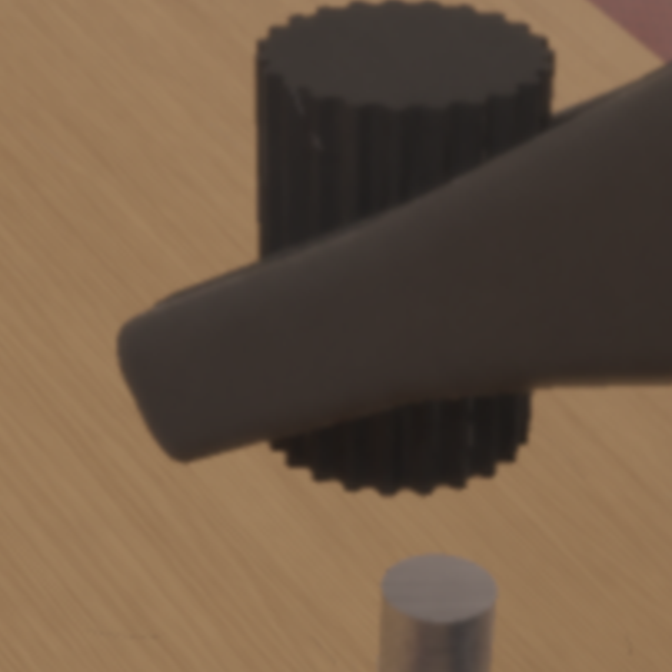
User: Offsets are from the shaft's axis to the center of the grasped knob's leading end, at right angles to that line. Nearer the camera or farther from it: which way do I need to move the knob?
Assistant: Nearer the camera.

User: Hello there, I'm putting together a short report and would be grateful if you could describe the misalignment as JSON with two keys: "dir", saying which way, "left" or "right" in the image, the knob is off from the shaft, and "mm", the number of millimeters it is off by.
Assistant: {"dir": "left", "mm": 3}
